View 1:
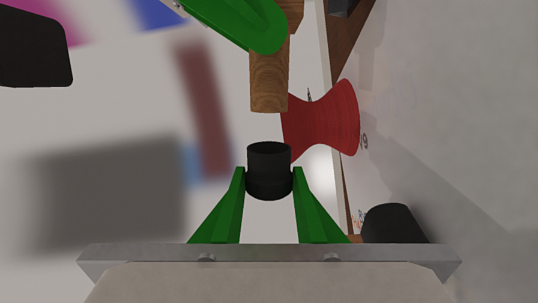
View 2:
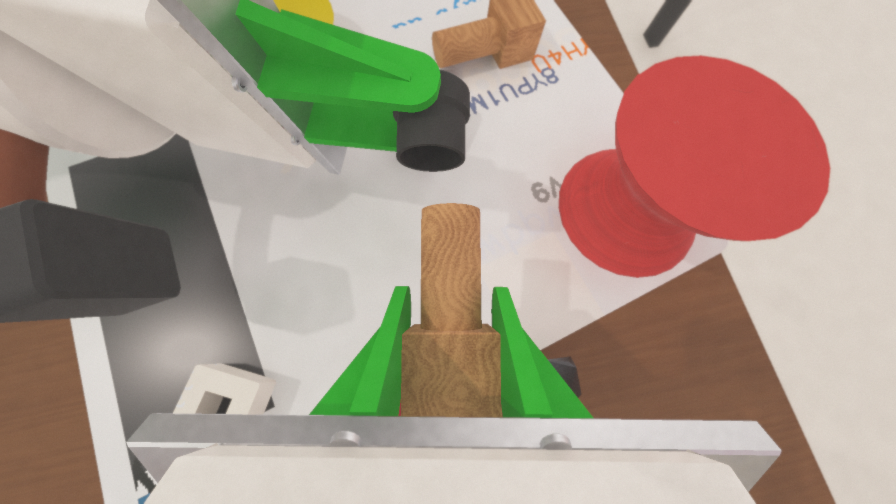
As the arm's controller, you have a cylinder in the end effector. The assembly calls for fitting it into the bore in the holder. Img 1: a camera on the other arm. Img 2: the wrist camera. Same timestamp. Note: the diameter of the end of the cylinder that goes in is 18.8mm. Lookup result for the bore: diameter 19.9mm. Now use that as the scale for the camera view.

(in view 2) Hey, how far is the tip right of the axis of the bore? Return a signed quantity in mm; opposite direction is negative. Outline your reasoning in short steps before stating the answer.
Tip at (450, 211), bore at (430, 159)
Gap along the axis ≈ 17.2 mm
Pushed straight in, it lands at (451, 159)
Its miss has a component of 20.2 px right
Scale that way ≈ 3.07 px/mm
Offset = 20.2 / 3.07 = 6.6 mm
Answer: +6.6
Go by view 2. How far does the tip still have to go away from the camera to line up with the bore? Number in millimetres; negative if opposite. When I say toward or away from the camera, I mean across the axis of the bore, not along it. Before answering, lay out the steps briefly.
View 2: tip at (450, 211), bore at (430, 159)
View 1: tip at (268, 110), bore at (268, 147)
Let g be the gap along the axis, d the offset away from view 2's camera, and s the offset to the right in view 2
s ≈ 6.6 mm
In view 2 it looks 15.7 mm out along the axis: 0.92 g + 0.39 d - 0.01 s = 15.7
In view 1 it looks 0.0 mm across the axis (right is positive): 1.0 d + 0.04 s = 0.0
Solving: g = 17.2 mm, d = -0.3 mm
Answer: +0.3
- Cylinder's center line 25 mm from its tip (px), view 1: (269, 55)
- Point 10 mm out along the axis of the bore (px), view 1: (268, 127)
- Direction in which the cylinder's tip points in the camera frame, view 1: [-0.01, 0.95, 0.32]
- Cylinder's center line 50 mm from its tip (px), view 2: (451, 373)
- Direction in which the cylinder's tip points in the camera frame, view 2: [0.00, -0.99, 0.12]
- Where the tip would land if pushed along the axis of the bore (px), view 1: (268, 143)
